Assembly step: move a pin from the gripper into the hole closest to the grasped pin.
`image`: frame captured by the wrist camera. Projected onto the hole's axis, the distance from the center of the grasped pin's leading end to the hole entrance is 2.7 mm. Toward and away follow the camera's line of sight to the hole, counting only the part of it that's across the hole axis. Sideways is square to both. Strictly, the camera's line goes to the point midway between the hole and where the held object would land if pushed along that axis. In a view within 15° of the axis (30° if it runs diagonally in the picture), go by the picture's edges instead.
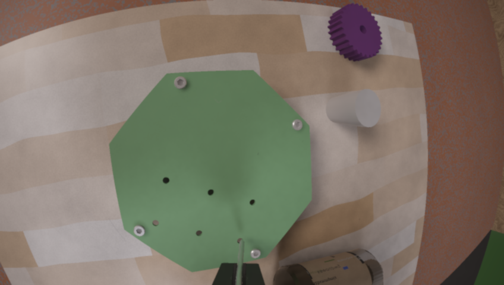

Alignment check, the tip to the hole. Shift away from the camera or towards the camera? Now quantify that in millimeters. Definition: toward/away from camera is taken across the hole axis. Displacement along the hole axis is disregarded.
2 mm away
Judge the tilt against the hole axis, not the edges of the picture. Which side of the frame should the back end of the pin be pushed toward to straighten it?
Right
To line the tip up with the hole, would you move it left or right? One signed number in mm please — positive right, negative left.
-2
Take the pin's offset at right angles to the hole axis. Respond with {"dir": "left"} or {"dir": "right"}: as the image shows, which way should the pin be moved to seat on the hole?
{"dir": "left"}
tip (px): (242, 239)
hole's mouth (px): (240, 240)
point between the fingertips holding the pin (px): (240, 265)
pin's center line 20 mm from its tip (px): (240, 256)
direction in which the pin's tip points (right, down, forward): [0.00, -0.08, 1.00]
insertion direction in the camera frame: [-0.31, -0.07, 0.95]
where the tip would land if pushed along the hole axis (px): (241, 237)
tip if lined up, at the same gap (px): (241, 242)
